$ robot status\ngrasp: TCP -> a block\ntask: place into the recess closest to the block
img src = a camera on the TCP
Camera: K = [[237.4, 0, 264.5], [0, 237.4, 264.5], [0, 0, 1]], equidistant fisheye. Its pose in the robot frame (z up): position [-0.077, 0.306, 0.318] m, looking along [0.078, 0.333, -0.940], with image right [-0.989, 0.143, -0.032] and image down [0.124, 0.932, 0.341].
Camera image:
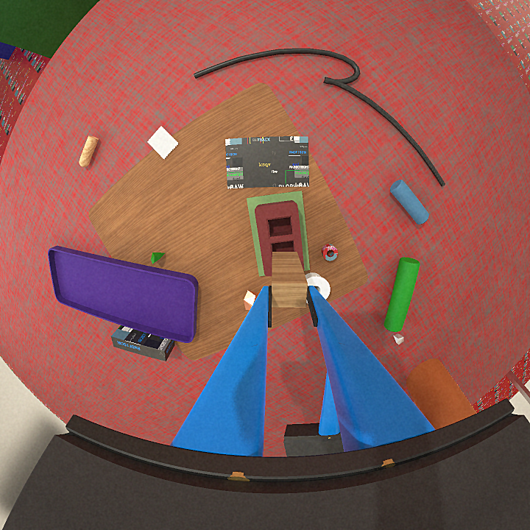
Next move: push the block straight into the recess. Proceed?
No. Roll the block 7° anticlockwise, as seen from its back end. Then guide it straight in.
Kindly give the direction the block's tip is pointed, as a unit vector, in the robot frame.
[0.00, 0.01, -1.00]
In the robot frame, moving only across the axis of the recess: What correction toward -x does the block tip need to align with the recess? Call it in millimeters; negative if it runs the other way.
0
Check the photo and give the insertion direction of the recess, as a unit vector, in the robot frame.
[0.00, 0.00, -1.00]
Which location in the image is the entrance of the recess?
[283, 250]
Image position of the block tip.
[284, 260]
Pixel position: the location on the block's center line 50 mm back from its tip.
[287, 283]
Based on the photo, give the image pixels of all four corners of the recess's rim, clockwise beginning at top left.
[271, 243], [293, 241], [295, 257], [273, 260]
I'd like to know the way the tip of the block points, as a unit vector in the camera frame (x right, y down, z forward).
[0.03, -0.33, 0.94]
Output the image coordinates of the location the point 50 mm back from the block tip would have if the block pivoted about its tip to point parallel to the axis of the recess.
[287, 284]
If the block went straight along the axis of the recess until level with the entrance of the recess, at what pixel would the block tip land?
[283, 250]
